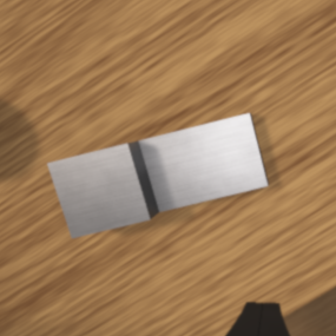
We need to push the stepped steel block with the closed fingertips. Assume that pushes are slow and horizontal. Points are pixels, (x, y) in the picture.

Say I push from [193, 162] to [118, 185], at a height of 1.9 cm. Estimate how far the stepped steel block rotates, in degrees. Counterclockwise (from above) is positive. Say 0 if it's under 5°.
0
